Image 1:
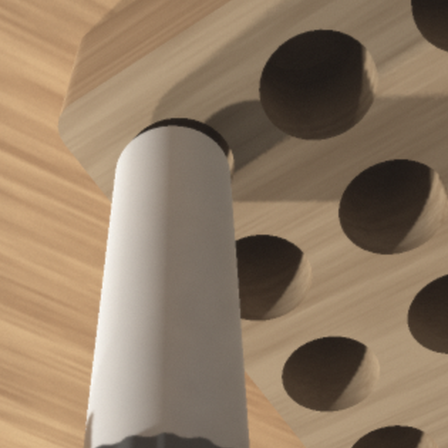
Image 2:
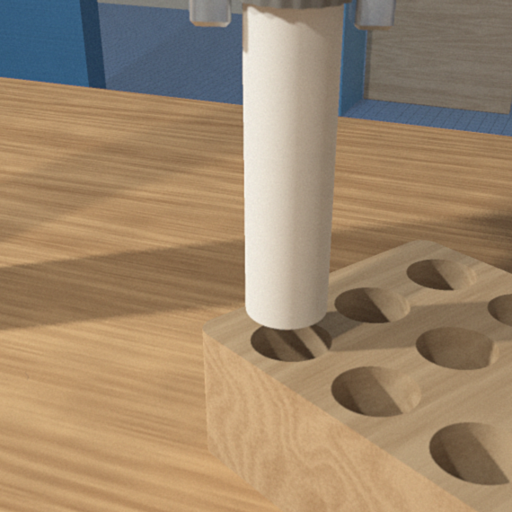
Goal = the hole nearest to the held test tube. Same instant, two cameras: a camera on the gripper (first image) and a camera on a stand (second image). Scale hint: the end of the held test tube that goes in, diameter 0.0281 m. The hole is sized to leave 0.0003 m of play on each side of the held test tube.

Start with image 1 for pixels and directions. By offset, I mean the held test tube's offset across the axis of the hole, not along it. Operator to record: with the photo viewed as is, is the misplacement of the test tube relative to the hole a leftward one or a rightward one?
Leftward
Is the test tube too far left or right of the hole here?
left
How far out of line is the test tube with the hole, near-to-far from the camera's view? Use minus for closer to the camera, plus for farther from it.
-3.7 mm
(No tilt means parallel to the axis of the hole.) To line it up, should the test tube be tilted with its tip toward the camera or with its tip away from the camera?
Tilt it 4° with its tip away from the camera.
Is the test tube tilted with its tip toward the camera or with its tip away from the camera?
It's tilted 4° with its tip toward the camera.
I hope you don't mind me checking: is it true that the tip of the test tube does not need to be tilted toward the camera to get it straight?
Yes
